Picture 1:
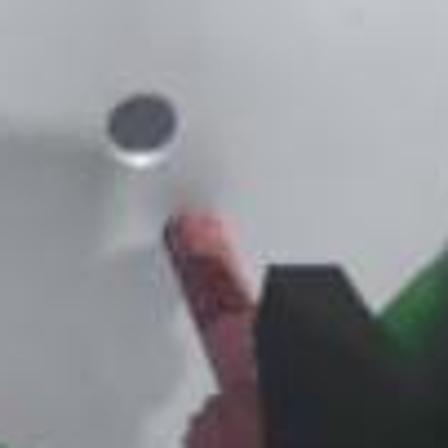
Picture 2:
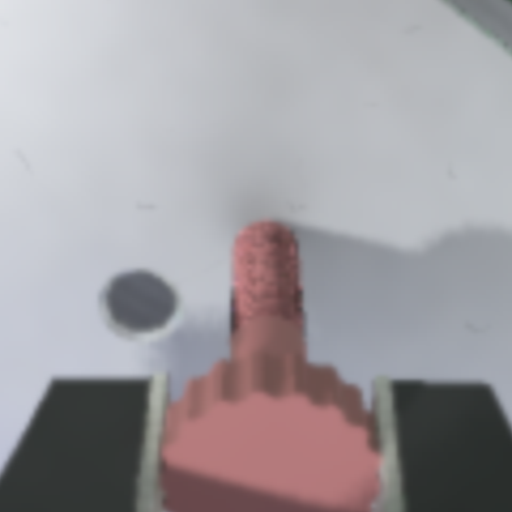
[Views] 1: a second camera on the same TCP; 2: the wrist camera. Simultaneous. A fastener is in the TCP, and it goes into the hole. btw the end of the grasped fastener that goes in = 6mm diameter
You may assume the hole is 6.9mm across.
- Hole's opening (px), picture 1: [143, 129]
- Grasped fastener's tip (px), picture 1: [190, 230]
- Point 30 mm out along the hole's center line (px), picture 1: [213, 324]
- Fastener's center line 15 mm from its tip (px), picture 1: [228, 322]
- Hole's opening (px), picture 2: [140, 306]
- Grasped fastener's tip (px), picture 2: [266, 248]
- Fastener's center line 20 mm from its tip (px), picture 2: [268, 369]
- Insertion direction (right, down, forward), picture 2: [-0.01, -0.65, 0.76]
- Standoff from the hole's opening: 0.2 mm
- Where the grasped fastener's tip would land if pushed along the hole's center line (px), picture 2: [266, 247]
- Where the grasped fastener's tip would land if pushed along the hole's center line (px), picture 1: [190, 229]
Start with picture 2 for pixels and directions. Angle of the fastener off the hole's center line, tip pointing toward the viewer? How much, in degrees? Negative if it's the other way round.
-2
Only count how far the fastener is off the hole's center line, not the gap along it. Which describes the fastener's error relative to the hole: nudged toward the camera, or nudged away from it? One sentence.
It's nudged toward the camera.
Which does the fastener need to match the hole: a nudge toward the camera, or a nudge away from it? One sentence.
It needs a nudge away from the camera.
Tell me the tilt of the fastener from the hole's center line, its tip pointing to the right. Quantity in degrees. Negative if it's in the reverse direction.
-1
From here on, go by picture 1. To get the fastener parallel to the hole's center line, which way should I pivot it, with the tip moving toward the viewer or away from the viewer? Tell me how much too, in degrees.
2° away
